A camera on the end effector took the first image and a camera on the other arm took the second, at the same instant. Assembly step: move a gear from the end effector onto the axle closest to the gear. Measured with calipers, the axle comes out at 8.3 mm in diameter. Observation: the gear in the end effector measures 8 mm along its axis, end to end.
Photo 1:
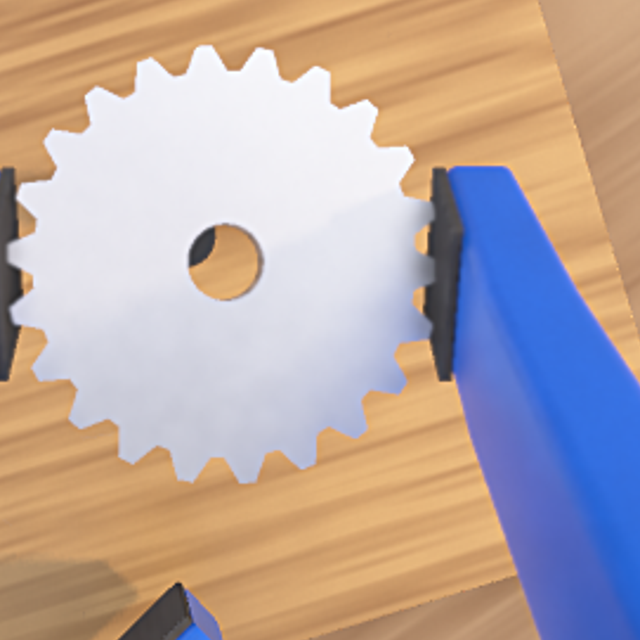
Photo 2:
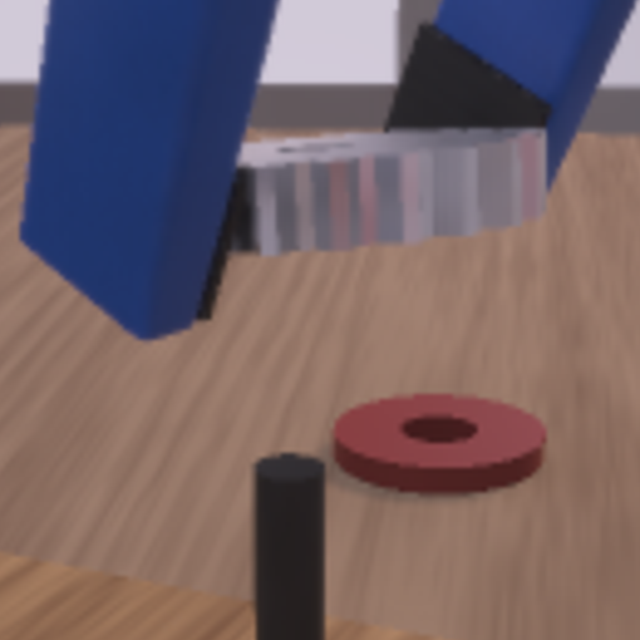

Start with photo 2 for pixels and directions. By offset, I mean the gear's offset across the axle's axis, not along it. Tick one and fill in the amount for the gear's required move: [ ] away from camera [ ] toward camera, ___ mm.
Toward camera, 4 mm
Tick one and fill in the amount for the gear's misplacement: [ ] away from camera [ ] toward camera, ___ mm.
Away from camera, 4 mm
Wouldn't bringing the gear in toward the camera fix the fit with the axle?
Yes
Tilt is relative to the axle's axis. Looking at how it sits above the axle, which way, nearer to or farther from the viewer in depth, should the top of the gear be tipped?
Toward the viewer
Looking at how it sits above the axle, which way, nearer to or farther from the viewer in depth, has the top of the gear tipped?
Away from the viewer
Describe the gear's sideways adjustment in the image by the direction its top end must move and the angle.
Right, 3.6°
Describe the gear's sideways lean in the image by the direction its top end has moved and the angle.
Left, 3.6°
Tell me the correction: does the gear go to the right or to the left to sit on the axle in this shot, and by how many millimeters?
To the left, 3 millimeters
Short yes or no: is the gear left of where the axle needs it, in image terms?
No
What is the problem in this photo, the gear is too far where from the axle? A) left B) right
B
